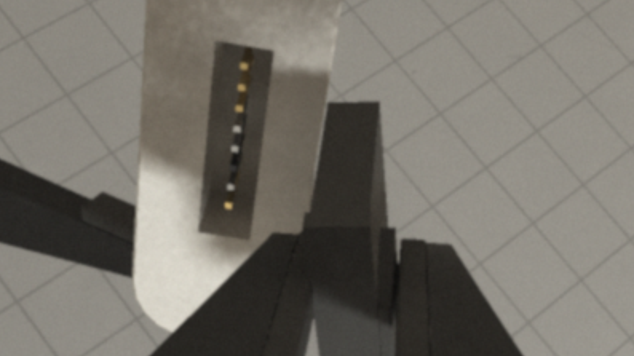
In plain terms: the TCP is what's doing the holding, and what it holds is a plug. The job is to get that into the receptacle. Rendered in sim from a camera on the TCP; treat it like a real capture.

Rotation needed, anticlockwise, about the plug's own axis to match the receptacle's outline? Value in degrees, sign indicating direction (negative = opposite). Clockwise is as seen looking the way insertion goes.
-13
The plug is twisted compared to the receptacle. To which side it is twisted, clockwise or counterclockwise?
Counterclockwise
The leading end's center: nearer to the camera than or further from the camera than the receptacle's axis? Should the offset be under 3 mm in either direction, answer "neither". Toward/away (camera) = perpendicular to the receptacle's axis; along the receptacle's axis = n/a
neither
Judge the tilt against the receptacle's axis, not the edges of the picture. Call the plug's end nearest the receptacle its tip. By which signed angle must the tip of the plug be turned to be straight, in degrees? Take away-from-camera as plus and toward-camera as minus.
+2°
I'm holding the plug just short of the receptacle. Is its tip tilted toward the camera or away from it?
Toward the camera.
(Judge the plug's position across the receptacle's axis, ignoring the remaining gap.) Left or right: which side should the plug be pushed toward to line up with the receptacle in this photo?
left
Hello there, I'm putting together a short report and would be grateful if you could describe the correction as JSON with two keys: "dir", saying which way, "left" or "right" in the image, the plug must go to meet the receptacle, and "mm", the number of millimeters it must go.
{"dir": "left", "mm": 13.9}
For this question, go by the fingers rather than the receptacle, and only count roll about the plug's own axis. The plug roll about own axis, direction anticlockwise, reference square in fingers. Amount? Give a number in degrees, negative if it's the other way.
6
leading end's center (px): (362, 196)
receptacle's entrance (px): (233, 146)
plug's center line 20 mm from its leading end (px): (348, 333)
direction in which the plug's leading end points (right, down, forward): [0.04, -0.61, 0.80]
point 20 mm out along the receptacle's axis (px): (199, 268)
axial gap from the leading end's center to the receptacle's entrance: 3.9 mm
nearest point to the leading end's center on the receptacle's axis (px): (227, 167)
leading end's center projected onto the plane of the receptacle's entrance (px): (364, 174)
